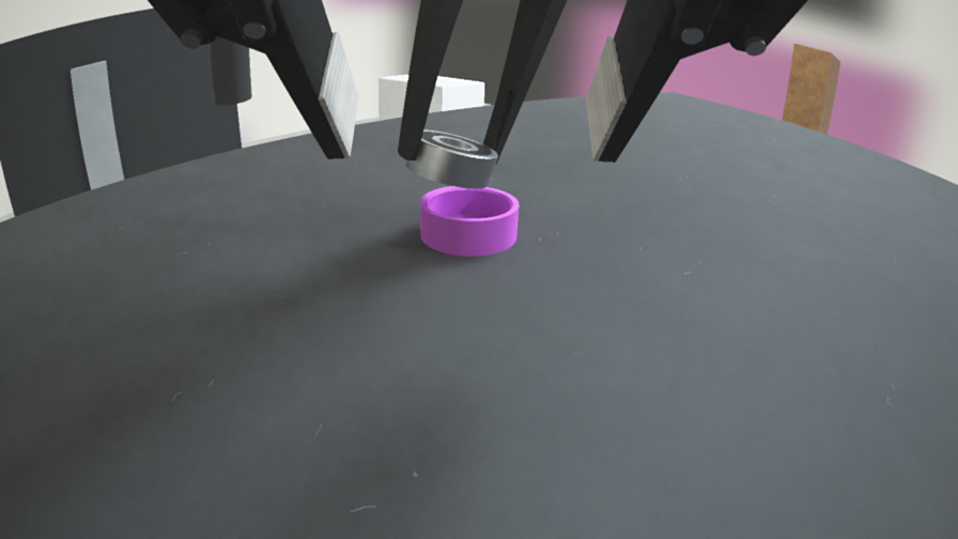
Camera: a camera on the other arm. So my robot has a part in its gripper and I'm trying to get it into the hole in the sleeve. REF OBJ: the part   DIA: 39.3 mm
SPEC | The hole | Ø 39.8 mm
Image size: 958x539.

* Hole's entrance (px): (469, 201)
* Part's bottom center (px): (447, 172)
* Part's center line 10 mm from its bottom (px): (453, 151)
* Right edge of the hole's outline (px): (511, 202)
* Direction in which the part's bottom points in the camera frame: [-0.27, 0.87, 0.42]
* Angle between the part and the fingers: 0°
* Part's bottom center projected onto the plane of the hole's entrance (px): (446, 206)
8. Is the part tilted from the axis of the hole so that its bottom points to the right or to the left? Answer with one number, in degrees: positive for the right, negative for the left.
-14
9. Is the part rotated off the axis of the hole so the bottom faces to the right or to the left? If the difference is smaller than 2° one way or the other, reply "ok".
Left
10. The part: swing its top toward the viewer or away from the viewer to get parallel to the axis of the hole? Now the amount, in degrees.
Toward, 2°
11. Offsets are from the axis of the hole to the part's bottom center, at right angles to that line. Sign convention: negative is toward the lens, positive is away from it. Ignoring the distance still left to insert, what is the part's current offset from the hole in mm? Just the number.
-6.4
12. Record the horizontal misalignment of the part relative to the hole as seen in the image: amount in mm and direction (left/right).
10.5 mm left
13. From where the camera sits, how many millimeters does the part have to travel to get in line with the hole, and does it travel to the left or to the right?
10.5 mm, to the right
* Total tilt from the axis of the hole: 14°
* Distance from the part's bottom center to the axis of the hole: 12.3 mm
